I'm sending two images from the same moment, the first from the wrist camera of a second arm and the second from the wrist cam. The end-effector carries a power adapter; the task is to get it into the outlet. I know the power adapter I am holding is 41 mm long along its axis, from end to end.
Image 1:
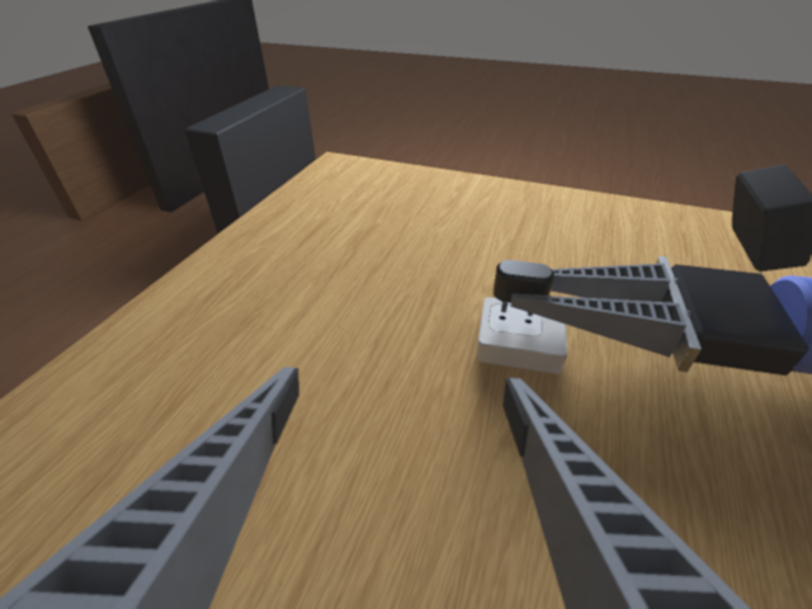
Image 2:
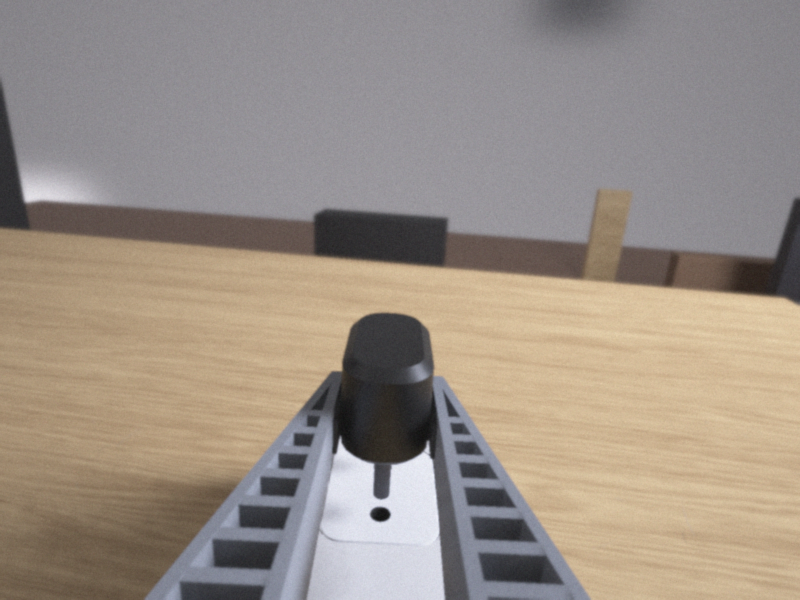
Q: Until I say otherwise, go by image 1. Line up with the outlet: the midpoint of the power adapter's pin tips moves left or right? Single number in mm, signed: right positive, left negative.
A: 0
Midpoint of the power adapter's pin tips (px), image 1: [516, 313]
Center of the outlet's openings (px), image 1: [515, 319]
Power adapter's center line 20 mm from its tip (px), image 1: [520, 292]
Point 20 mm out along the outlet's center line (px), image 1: [519, 298]
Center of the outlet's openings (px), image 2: [381, 489]
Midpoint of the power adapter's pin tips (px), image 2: [382, 470]
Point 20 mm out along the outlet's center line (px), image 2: [384, 428]
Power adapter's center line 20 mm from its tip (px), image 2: [385, 408]
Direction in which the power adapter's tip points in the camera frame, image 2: [-0.05, 0.94, 0.33]
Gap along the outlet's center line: 6 mm
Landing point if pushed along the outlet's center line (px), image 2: [381, 489]
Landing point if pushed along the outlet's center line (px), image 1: [515, 319]
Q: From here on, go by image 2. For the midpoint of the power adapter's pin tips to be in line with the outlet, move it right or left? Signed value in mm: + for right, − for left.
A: 0
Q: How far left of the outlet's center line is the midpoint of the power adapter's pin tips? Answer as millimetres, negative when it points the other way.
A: 0
